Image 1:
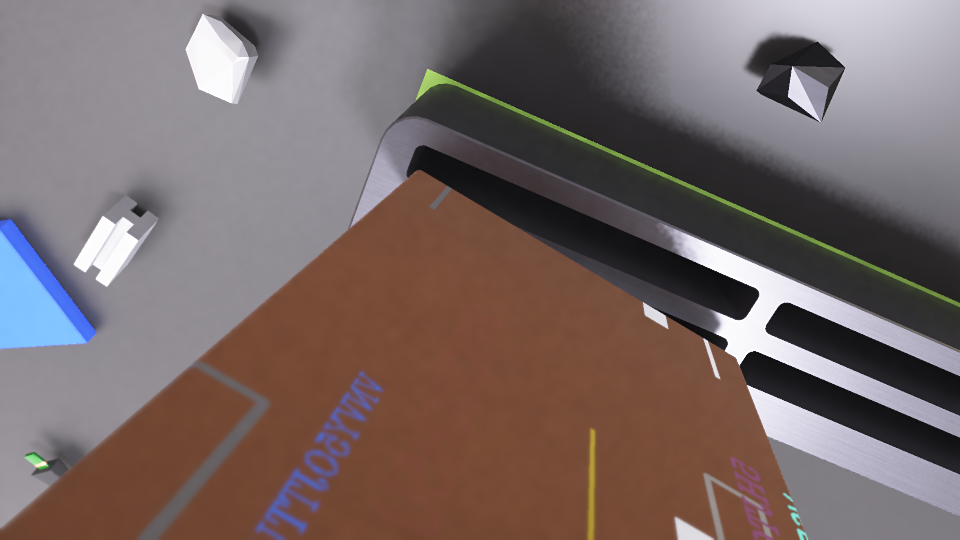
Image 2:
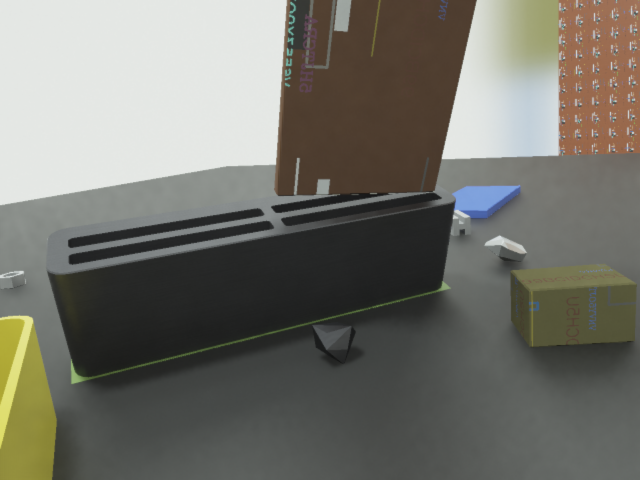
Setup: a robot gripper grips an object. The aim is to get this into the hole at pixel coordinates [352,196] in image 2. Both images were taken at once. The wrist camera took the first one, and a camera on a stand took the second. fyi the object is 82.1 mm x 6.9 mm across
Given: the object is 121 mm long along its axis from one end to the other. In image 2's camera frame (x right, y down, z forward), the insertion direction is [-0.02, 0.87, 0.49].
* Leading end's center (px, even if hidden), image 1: [571, 275]
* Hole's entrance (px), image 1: [558, 286]
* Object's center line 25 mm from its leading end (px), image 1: [566, 320]
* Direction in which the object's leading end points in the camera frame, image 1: [0.16, -0.33, 0.93]
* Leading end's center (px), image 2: [357, 192]
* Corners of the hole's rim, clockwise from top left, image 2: [269, 206], [418, 181], [428, 188], [275, 213]
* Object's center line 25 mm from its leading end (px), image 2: [364, 142]
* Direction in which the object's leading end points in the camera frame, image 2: [-0.10, 0.88, 0.47]
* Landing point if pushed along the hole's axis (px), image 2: [356, 201]
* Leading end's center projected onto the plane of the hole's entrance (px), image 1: [570, 267]
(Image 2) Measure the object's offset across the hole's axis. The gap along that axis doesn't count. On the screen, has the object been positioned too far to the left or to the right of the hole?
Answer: It has been positioned too far to the right.
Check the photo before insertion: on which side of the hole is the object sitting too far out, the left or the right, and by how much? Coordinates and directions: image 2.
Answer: The right, 2.3 mm
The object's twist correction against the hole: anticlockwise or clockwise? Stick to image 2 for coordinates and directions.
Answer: The twist correction is anticlockwise.
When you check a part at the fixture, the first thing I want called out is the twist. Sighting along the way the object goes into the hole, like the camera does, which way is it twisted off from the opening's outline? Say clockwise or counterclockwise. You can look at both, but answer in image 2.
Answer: clockwise
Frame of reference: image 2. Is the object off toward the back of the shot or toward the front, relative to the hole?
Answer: Toward the front
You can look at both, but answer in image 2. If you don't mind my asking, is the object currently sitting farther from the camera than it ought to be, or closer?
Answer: closer
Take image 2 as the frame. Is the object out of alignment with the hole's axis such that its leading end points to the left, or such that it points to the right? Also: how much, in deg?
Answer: 4 degrees left
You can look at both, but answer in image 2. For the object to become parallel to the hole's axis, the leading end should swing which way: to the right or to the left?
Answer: Right
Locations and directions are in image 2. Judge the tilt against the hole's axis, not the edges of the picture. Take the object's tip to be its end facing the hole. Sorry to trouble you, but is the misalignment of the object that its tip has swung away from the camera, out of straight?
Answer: No
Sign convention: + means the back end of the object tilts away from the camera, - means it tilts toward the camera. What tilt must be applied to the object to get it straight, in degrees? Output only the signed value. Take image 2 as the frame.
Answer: -2
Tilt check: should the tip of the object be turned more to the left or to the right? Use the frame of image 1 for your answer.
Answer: left
